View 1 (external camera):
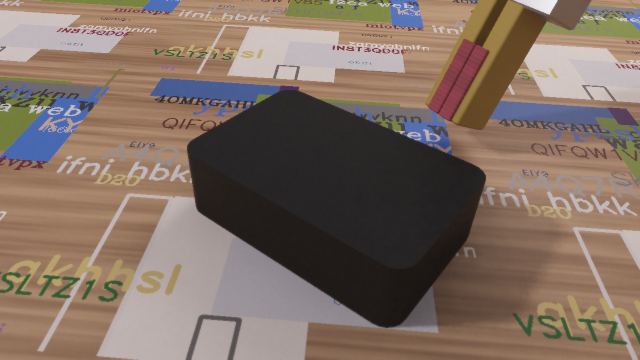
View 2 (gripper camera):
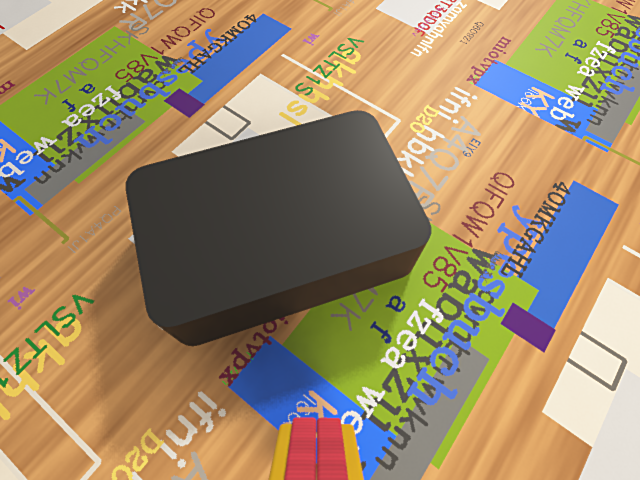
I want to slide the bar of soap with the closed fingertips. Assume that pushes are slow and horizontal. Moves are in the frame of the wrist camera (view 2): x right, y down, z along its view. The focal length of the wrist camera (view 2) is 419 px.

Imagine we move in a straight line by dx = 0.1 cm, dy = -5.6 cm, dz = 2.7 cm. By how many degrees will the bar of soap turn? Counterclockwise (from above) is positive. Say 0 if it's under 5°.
13
